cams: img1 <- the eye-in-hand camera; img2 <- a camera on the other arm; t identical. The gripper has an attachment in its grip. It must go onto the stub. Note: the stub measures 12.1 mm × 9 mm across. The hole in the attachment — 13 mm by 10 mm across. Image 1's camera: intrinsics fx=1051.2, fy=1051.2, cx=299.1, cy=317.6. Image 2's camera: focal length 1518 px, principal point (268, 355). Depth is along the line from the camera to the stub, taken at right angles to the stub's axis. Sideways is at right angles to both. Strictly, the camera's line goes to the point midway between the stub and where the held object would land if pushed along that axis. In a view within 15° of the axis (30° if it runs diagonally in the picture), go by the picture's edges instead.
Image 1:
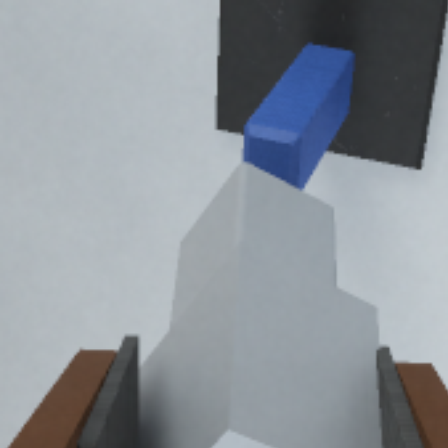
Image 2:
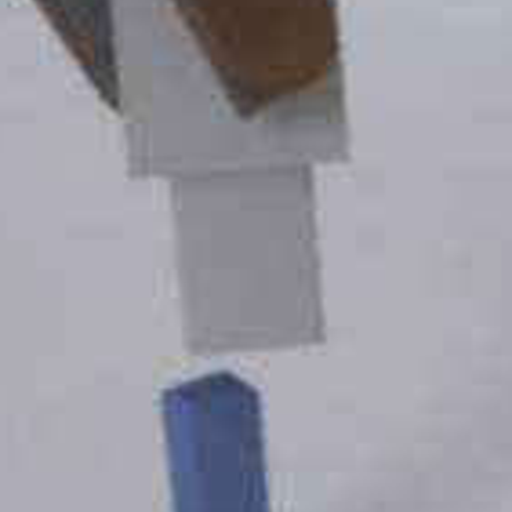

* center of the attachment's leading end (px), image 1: (256, 227)
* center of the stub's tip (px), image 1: (268, 168)
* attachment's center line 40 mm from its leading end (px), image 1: (246, 430)
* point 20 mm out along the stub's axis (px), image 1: (225, 232)
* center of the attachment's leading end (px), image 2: (256, 343)
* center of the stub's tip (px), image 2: (208, 385)
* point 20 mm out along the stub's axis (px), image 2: (195, 254)
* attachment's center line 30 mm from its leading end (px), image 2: (236, 132)
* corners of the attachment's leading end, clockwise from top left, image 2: (190, 343), (322, 331), (327, 344), (184, 356)
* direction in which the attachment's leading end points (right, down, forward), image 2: [0.09, 0.99, 0.12]
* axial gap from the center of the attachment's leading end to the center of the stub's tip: 4 mm
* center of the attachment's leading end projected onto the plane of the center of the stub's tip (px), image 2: (258, 370)
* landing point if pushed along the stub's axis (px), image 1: (264, 214)
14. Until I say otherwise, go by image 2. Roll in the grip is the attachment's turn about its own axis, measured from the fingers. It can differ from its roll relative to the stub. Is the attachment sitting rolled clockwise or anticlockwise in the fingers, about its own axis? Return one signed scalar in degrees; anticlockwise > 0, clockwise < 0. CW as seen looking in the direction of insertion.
-30
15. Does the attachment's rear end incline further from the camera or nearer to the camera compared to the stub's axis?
further
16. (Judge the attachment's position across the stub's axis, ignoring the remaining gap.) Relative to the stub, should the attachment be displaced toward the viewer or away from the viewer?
Toward the viewer
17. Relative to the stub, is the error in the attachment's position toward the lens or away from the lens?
Away from the lens
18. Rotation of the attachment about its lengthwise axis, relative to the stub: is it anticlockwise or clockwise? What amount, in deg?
clockwise, 30°
